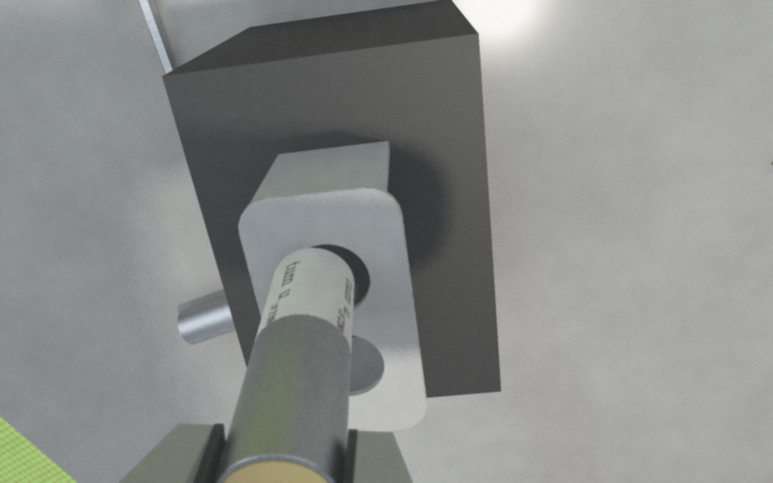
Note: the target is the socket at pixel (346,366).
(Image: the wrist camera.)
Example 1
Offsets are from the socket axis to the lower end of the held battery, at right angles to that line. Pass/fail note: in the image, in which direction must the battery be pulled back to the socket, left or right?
Right

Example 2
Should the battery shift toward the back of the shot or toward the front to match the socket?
Toward the back

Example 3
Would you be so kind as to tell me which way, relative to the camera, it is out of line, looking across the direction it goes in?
Toward the camera

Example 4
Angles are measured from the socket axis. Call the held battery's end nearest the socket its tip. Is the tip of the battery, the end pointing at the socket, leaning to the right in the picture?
No

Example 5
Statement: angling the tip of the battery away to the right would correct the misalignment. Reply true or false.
true
